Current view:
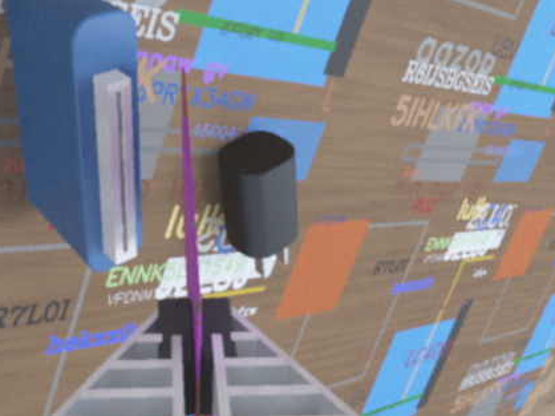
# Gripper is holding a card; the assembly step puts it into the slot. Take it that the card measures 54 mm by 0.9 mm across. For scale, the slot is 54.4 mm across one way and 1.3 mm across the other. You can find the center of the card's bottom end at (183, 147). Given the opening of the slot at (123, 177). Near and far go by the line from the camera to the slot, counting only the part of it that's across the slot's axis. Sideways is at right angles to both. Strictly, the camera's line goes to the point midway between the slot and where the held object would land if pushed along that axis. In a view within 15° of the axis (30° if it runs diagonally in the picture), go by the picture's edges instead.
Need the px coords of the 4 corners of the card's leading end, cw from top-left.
(181, 70), (184, 70), (185, 215), (182, 215)
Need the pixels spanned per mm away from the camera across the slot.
2.5
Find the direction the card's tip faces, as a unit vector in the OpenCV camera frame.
[-0.01, -0.50, 0.87]
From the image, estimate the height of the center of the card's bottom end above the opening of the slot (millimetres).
2 mm
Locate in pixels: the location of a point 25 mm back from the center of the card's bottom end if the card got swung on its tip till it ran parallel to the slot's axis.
(238, 186)
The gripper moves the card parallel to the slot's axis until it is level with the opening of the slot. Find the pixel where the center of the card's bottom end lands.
(179, 144)
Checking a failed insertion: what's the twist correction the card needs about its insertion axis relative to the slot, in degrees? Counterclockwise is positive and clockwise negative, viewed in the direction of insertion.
-2°
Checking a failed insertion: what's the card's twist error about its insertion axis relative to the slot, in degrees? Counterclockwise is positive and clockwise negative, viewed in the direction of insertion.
2°
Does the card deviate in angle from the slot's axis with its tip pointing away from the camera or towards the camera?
away
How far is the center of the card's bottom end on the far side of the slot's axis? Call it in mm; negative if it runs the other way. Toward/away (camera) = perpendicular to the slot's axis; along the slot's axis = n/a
10
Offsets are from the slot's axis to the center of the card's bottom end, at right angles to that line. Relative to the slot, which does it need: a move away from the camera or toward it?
toward
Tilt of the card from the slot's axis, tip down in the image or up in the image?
up
